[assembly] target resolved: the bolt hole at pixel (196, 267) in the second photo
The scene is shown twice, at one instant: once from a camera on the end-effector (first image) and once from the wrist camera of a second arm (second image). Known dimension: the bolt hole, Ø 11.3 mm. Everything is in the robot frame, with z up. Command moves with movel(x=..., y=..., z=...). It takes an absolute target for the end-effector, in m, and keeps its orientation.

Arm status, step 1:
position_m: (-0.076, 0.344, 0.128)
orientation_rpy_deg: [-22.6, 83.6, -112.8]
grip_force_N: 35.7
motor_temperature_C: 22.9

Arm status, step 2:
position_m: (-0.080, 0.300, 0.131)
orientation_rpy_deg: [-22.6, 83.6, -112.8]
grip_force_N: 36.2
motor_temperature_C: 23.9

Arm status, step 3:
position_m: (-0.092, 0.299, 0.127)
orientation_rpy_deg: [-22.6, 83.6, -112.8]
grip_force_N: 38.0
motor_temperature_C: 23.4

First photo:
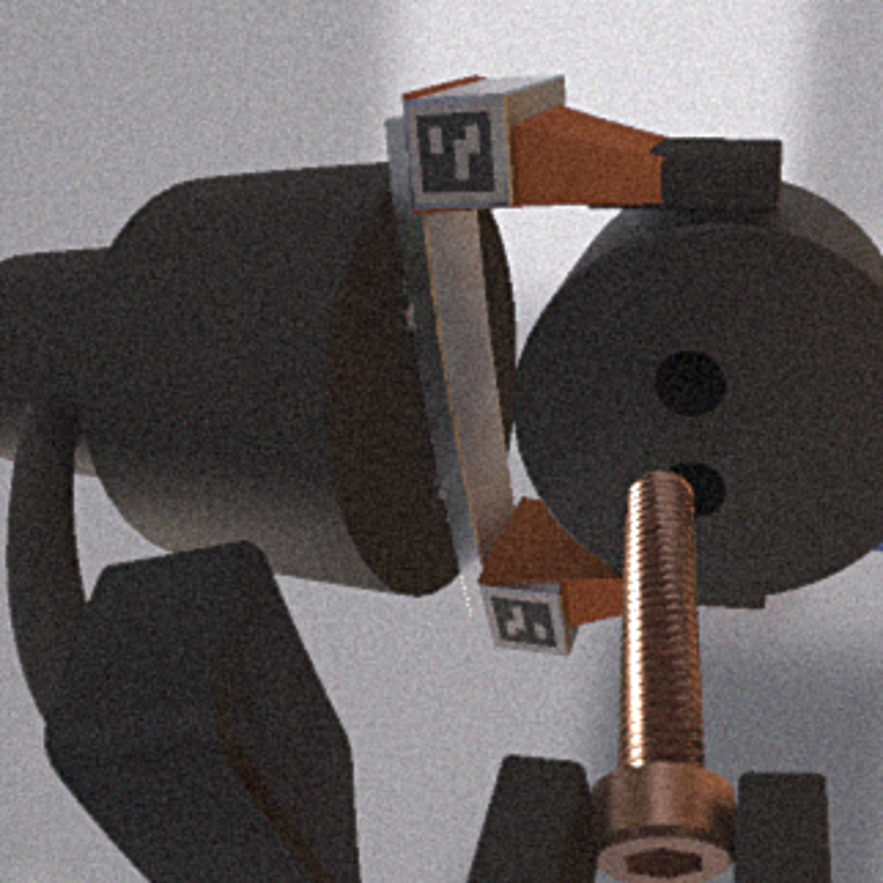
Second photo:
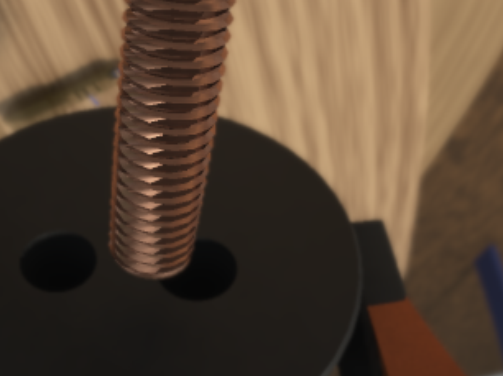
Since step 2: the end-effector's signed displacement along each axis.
(-0.012, -0.001, -0.004)

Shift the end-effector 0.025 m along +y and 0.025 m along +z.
movel(x=-0.092, y=0.324, z=0.152)
